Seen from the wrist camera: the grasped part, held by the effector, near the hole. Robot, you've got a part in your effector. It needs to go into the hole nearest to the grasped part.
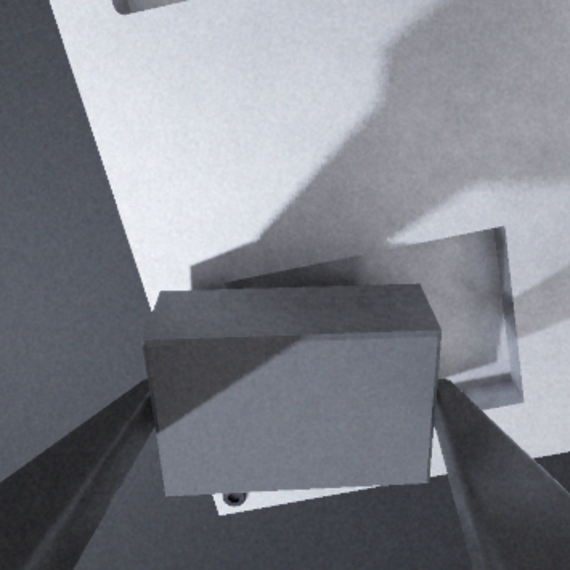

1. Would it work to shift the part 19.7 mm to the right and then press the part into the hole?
No. Tilt the part's tail end 3.7 degrees to the left and 5.9 degrees toward the viewer, pivoting on its leading end. Turn it 11.4 degrees anticlockwise, as seen from its tail end. Then make that move, and push it straight in.
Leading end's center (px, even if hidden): [294, 360]
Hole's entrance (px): [380, 345]
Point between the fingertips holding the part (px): [297, 392]
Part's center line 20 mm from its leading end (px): [296, 407]
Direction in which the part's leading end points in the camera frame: [-0.09, -0.49, 0.87]
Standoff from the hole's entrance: 4.5 mm
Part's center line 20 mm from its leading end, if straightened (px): [289, 398]
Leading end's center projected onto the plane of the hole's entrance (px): [295, 352]
